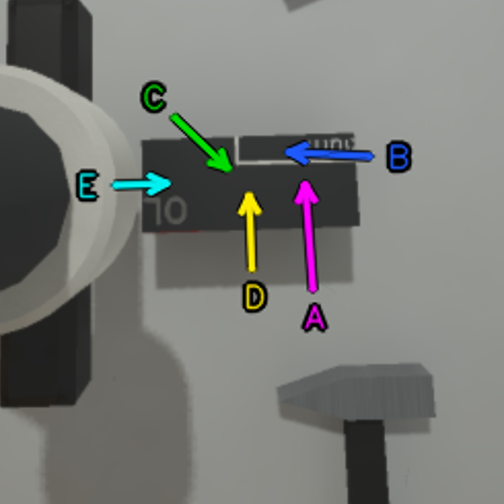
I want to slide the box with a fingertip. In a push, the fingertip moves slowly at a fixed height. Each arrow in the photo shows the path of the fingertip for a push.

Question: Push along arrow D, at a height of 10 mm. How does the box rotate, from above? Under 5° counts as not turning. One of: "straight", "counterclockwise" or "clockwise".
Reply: straight
